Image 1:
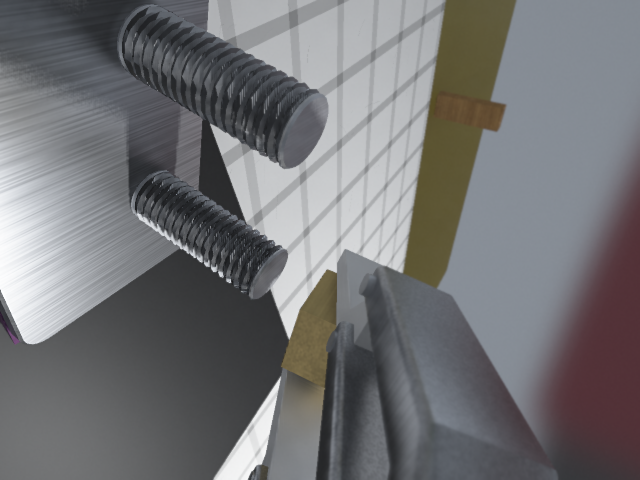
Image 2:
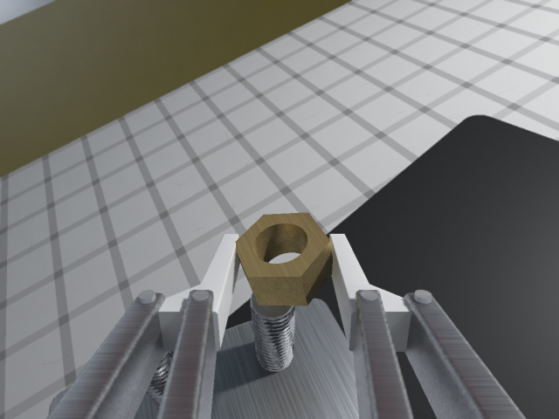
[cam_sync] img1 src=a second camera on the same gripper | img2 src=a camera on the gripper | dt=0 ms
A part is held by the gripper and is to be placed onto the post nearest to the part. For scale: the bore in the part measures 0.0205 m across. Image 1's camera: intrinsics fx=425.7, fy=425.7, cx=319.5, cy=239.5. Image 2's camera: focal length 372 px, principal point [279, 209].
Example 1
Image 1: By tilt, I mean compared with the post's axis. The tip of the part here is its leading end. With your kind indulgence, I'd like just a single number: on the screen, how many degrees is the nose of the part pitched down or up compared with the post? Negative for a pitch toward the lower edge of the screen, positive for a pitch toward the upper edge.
-10°
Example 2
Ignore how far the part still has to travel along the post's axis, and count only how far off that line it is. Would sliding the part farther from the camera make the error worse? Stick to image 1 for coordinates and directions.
Yes
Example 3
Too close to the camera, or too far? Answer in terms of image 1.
Too far.
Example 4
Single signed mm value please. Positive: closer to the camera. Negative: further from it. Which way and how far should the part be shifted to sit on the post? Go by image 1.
4
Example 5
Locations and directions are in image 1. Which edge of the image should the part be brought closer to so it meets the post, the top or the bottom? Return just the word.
top
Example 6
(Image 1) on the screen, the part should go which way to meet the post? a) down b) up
b
